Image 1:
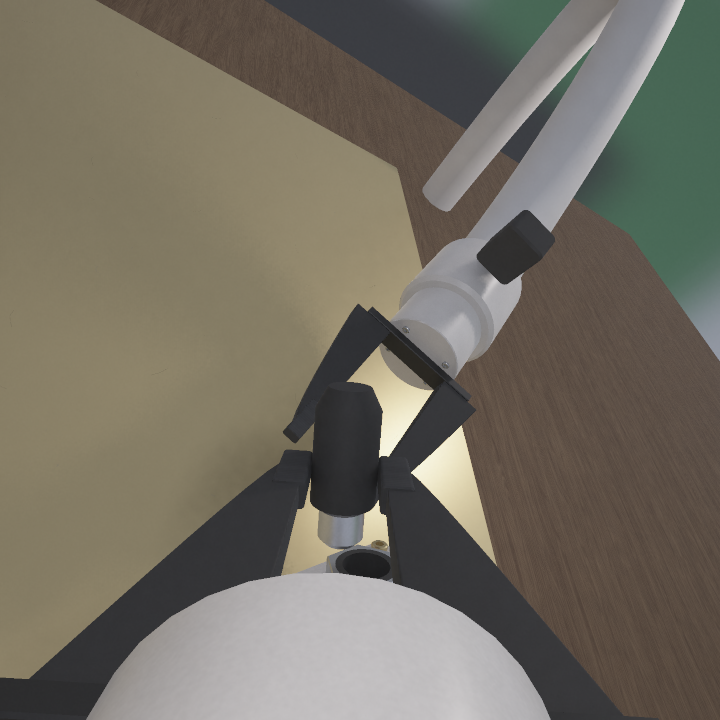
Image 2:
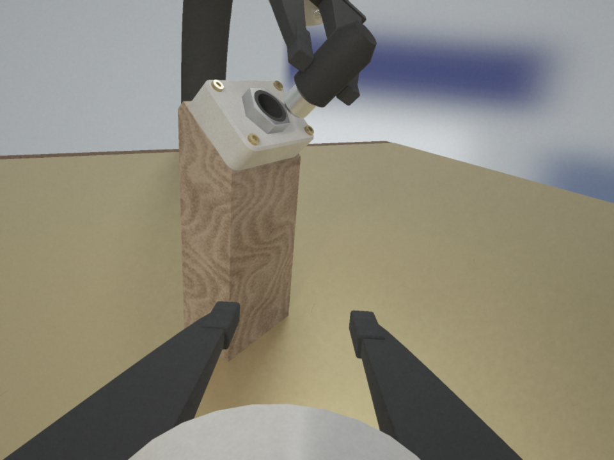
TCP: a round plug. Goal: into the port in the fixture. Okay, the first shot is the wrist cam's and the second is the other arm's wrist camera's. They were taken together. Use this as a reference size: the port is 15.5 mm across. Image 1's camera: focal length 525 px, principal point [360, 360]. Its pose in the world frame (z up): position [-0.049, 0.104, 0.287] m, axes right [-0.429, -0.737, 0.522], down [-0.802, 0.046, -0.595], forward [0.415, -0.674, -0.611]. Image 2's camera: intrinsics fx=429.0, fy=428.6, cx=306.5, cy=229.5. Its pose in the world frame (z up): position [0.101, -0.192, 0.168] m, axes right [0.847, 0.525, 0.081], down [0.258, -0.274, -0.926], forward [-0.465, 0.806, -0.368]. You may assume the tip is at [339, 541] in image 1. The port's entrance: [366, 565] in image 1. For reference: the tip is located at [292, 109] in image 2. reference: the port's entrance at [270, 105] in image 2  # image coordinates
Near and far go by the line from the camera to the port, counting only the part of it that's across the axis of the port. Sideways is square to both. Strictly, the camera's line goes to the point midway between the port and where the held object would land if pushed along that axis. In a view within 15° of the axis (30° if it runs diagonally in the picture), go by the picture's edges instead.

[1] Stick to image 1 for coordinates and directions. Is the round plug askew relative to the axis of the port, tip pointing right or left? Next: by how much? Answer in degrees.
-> right, 1°

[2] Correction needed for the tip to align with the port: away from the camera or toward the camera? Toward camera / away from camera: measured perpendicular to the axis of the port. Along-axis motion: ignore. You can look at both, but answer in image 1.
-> toward

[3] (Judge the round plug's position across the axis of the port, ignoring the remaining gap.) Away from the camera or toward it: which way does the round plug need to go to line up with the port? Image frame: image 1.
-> toward

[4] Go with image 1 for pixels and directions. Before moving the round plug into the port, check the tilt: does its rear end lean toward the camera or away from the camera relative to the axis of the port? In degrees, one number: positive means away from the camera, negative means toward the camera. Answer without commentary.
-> -1

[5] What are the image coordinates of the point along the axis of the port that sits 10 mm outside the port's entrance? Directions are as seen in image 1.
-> [369, 536]

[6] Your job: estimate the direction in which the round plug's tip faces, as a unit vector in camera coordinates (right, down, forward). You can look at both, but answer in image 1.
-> [-0.07, 0.98, 0.17]

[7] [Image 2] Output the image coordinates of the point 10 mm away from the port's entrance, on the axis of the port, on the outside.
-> [282, 92]

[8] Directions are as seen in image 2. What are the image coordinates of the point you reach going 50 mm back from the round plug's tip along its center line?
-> [363, 34]

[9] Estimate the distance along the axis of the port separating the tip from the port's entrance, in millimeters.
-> 6 mm

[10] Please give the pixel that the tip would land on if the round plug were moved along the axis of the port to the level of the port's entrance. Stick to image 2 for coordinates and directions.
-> [284, 117]

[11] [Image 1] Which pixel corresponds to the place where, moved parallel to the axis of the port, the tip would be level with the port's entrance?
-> [338, 559]
